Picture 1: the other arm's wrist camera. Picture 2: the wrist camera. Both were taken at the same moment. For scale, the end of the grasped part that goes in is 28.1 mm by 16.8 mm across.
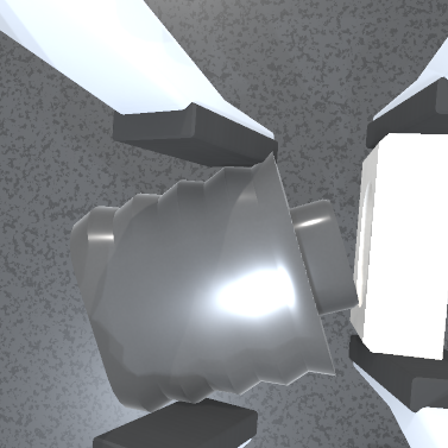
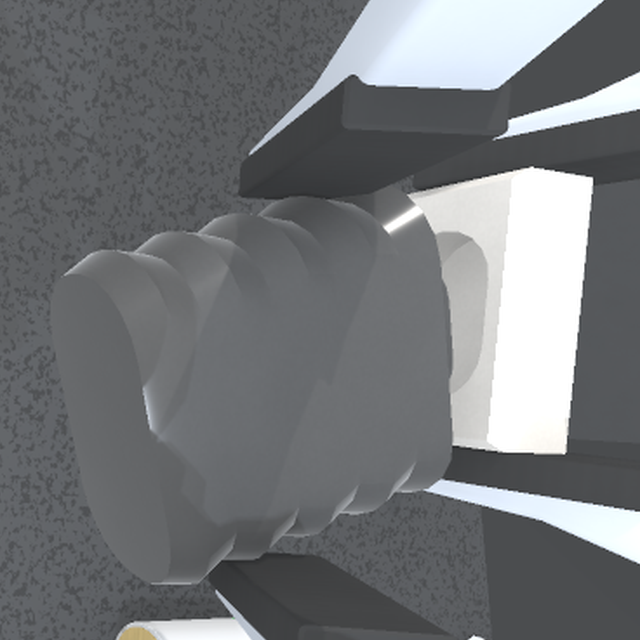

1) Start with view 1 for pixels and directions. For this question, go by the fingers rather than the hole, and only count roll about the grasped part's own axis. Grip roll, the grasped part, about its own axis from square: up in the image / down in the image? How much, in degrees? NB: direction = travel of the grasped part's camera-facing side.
Down, 7.3°

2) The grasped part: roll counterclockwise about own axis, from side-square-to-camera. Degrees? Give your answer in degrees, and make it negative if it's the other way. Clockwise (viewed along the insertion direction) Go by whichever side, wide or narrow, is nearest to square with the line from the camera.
-9.6

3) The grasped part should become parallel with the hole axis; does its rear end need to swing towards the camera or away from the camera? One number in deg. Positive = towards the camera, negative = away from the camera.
0.8

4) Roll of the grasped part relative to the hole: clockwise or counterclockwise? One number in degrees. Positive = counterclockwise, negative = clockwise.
-7.2

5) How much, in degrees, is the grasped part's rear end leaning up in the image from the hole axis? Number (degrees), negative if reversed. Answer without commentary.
-19.6

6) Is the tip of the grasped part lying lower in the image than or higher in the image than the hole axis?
Lower

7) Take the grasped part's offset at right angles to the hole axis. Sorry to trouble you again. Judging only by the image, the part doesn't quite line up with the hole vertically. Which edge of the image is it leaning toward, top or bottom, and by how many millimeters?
Bottom, 2.3 mm

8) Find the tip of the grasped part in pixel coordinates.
(343, 251)

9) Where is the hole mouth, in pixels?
(364, 244)

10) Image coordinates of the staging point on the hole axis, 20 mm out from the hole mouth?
(281, 238)

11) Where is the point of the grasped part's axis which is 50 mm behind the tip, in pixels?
(157, 300)

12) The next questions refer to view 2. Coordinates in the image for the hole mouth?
(435, 315)

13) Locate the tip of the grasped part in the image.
(412, 326)

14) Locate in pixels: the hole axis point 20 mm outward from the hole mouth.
(347, 307)

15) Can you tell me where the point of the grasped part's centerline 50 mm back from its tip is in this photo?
(180, 406)

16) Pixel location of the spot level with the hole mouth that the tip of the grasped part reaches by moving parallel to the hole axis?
(432, 328)

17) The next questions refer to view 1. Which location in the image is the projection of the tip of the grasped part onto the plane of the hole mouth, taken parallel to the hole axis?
(363, 253)
